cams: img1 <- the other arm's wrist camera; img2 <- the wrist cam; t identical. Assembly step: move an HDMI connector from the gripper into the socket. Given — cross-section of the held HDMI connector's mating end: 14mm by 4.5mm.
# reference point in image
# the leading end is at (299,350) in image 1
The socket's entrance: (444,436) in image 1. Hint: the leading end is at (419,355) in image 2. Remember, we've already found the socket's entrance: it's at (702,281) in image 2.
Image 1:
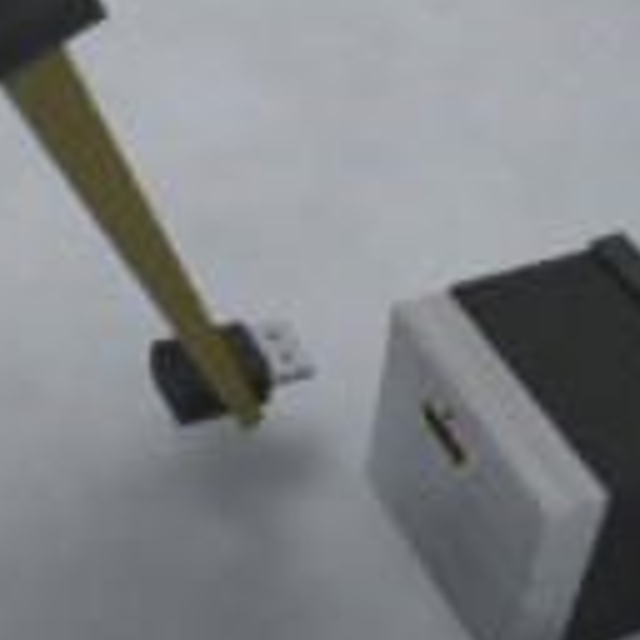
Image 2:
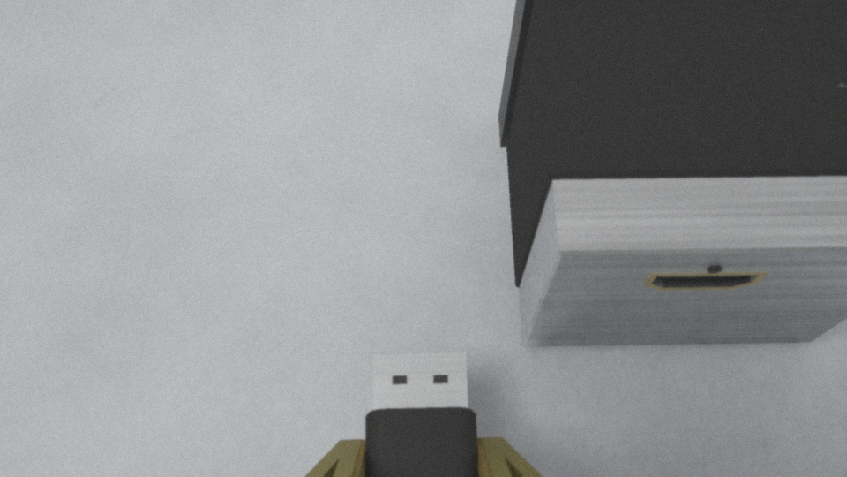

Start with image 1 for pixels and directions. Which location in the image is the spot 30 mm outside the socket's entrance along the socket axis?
(279,484)
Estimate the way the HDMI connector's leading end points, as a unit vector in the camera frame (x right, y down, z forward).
[0.91, -0.20, 0.37]
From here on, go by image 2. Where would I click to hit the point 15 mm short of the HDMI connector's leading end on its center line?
(421,455)
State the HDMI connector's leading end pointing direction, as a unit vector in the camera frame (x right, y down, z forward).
[-0.02, -0.92, 0.40]
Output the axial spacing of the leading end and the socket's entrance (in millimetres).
6.5 mm
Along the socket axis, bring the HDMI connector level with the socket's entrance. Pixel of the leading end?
(419,315)
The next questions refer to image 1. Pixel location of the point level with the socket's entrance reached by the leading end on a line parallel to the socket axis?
(330,342)
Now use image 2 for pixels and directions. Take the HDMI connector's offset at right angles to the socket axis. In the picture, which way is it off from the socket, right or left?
left
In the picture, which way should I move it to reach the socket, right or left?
right
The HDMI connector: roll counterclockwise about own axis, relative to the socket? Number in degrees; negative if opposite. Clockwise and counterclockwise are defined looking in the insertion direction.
0
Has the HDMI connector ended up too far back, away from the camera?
Yes
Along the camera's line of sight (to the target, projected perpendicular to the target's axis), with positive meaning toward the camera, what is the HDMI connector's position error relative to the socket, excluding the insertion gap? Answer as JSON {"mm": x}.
{"mm": -6.3}
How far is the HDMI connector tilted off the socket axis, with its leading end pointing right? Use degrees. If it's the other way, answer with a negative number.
0
